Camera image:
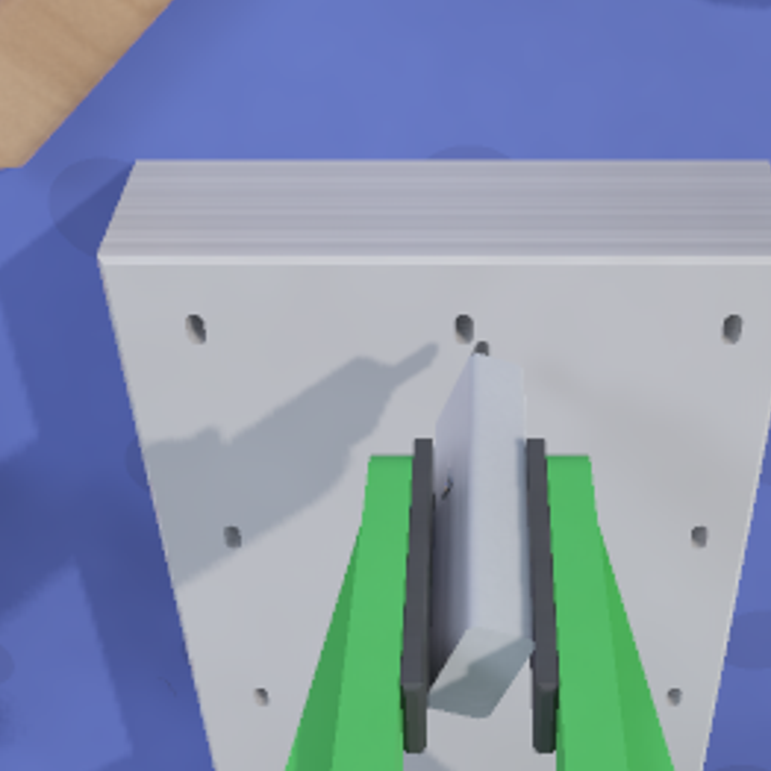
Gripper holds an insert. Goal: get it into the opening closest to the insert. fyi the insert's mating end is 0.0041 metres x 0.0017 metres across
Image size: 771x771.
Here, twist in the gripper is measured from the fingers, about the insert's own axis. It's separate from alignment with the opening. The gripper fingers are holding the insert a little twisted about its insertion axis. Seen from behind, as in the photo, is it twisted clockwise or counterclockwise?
Clockwise

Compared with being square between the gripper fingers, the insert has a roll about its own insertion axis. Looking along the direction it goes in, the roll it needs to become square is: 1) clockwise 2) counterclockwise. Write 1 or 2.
2

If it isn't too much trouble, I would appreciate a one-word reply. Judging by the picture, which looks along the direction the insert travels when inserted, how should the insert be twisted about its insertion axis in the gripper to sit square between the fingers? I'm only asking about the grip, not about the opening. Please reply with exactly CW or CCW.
CCW

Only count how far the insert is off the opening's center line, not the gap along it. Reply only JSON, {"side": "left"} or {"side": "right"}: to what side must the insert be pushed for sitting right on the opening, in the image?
{"side": "left"}

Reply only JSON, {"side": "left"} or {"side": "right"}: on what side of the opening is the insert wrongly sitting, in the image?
{"side": "right"}

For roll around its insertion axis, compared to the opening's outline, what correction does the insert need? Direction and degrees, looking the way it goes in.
Counterclockwise 21°

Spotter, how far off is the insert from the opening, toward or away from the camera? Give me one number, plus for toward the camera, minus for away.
+1.1 mm

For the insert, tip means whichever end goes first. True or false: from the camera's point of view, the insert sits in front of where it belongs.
True

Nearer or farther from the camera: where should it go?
farther
